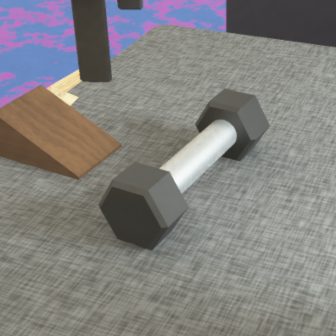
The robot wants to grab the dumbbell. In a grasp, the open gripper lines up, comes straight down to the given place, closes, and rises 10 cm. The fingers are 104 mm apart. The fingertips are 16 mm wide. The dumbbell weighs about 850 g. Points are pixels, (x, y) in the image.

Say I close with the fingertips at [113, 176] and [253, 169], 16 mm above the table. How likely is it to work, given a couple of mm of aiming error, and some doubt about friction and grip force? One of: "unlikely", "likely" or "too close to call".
too close to call
